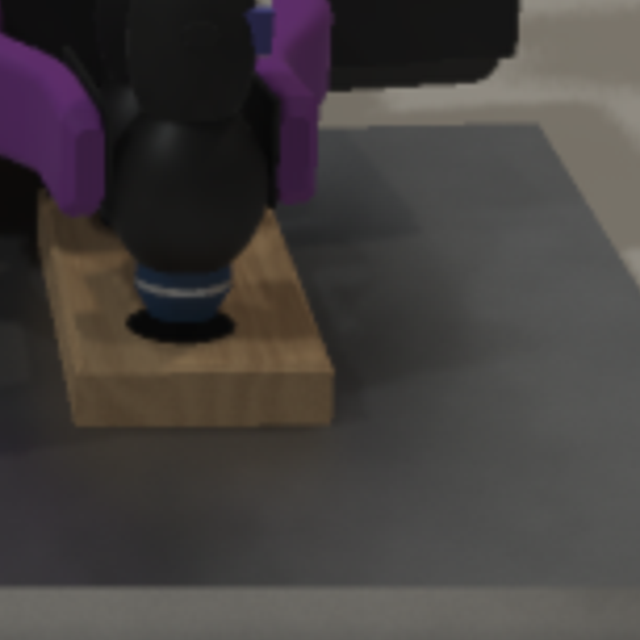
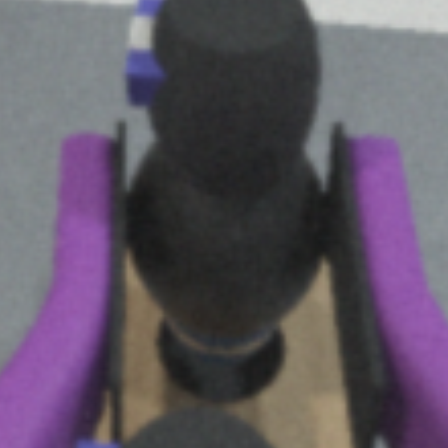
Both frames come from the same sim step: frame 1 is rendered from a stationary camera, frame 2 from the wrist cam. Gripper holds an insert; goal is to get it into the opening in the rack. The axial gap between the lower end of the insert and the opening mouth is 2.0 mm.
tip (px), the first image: (181, 311)
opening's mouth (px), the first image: (180, 324)
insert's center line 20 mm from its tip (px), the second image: (226, 204)
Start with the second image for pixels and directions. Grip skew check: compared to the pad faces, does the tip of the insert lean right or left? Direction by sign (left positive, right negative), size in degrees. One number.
-1
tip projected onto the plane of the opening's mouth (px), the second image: (220, 340)
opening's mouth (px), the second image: (220, 343)
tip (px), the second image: (221, 328)
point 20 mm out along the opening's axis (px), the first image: (185, 182)
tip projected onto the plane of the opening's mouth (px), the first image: (181, 325)
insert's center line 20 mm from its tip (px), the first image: (187, 167)
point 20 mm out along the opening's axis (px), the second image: (227, 218)
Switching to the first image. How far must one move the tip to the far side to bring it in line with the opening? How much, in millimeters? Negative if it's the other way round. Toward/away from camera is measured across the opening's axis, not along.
0
